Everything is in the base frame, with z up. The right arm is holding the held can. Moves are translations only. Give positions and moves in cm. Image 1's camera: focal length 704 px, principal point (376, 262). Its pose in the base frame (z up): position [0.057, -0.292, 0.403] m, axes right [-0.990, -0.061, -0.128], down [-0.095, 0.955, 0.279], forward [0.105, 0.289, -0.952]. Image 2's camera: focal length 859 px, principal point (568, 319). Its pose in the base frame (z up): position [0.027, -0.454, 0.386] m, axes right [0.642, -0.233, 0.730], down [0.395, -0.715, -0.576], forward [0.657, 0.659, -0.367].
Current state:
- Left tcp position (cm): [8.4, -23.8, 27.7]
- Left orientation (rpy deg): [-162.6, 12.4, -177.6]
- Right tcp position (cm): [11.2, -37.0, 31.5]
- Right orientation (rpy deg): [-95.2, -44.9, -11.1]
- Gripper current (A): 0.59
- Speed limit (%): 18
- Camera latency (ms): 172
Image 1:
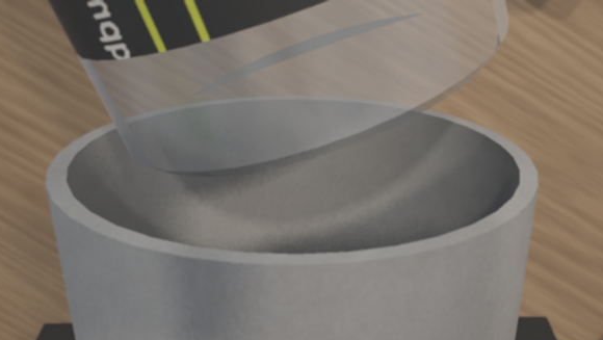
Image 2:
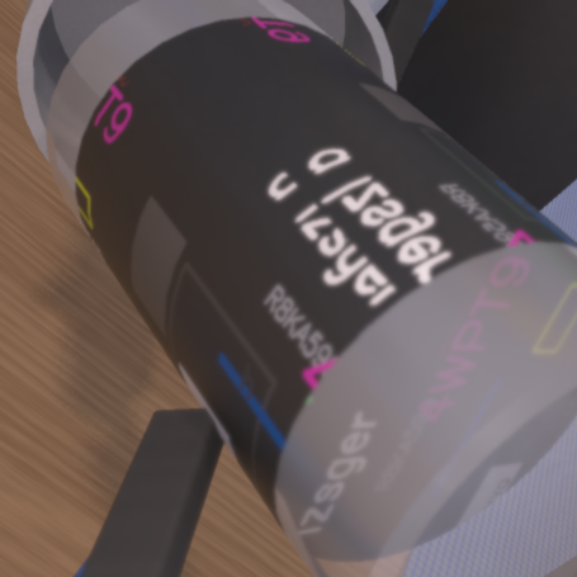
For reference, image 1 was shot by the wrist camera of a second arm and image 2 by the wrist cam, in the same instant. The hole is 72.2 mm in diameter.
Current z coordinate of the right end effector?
31.5
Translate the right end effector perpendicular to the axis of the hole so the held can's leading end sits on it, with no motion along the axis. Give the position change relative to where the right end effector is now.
[0.2, 0.1, 0.3]
